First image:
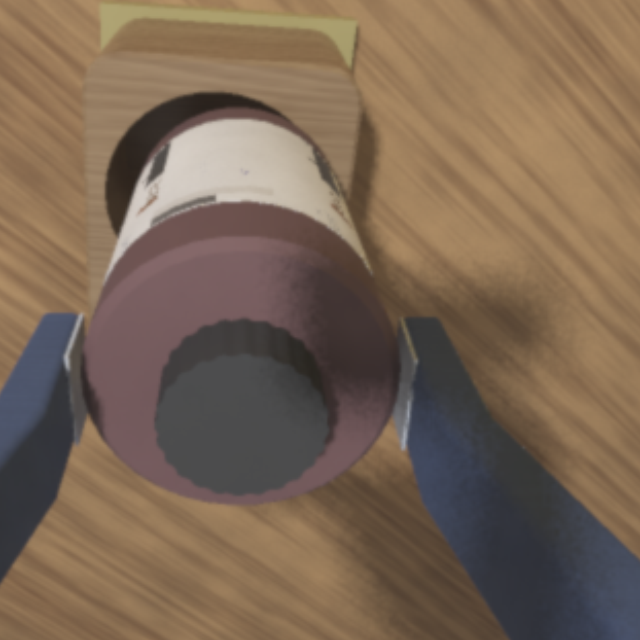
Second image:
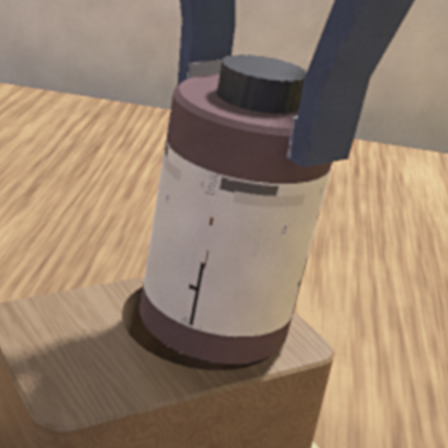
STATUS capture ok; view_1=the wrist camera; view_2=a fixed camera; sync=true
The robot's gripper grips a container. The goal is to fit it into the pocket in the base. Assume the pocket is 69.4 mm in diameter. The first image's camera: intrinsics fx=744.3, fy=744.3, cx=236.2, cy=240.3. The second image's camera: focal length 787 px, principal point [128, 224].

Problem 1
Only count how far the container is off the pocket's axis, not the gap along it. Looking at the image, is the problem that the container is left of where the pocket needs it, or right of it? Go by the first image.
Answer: It's right of it.

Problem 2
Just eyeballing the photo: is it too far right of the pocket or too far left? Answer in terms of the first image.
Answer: It's too far right.

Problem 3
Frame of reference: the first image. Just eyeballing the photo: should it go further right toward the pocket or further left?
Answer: It should go further left.

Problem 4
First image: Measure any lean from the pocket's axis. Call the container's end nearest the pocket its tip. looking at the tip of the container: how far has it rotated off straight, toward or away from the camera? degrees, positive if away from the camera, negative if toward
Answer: +2°
